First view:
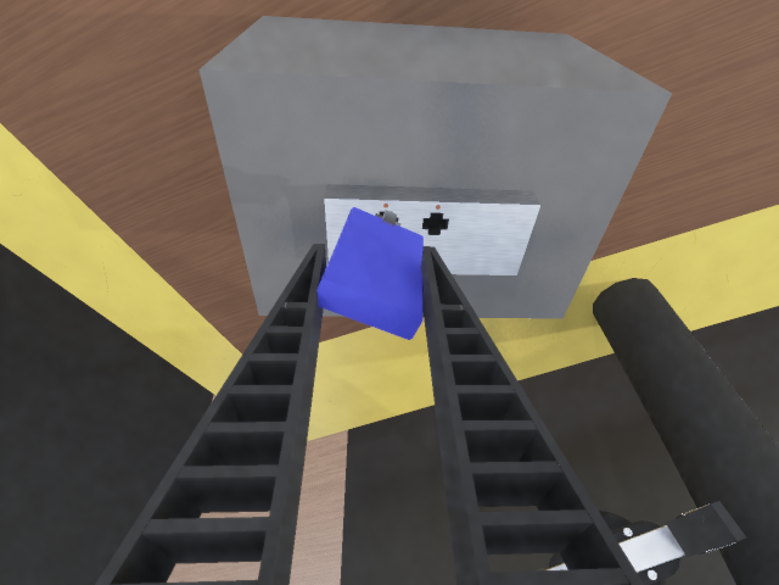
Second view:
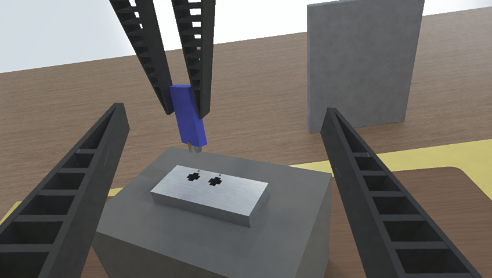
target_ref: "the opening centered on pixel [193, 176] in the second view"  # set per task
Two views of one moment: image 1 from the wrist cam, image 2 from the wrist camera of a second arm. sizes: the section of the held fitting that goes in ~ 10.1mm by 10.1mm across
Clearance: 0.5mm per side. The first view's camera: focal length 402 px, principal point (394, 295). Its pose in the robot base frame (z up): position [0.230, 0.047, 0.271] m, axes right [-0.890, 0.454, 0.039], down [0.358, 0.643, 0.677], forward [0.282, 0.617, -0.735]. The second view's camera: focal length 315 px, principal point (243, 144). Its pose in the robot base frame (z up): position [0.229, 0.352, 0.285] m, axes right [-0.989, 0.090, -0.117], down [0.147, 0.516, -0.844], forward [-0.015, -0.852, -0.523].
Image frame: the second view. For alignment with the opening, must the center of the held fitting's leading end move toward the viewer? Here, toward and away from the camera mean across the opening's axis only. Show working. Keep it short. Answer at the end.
The second view: tip at (195, 151), opening at (193, 176)
The first view: tip at (386, 223), opening at (385, 222)
Let g be the gap along the axis, d the offset away from the second view's camera, and s the offset to the right in the second view
s ≈ 7.2 mm
In the second view it looks 20.4 mm out along the axis: 0.81 g + 0.58 d - 0.01 s = 20.4
In the first view it looks 0.2 mm out along the axis: 0.54 g - 0.68 d - 0.49 s = 0.2
Solving: g = 18.6 mm, d = 9.3 mm
=> Yes
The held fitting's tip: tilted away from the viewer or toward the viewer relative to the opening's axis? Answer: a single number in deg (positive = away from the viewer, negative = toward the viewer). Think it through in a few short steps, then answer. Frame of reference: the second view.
If it were straight, the held fitting would be seen about 59° from end-on
It's seen about 70° from end-on
Its back end leans 70 - 59 = 11° away from the viewer, so its tip points toward the viewer
=> -11
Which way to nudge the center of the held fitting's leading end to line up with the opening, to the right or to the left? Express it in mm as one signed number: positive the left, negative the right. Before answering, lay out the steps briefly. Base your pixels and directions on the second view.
Tip at (195, 151), opening at (193, 176)
Gap along the axis ≈ 18.6 mm
Pushed straight in, it lands at (200, 168)
Its miss has a component of 8.3 px to the right
Scale that way ≈ 1.16 px/mm
Offset = 8.3 / 1.16 = 7.2 mm
=> 7.2
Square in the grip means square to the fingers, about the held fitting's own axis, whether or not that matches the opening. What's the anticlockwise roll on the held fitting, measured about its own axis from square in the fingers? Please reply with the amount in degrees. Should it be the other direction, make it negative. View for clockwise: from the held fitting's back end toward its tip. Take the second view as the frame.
-20
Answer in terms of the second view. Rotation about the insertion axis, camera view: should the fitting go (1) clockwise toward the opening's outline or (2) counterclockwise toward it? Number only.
2
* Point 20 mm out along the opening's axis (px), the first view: (386, 250)
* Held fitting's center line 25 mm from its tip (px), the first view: (380, 253)
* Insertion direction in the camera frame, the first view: [-0.04, -0.68, 0.73]
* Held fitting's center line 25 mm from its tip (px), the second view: (190, 123)
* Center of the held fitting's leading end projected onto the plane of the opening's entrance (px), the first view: (385, 198)
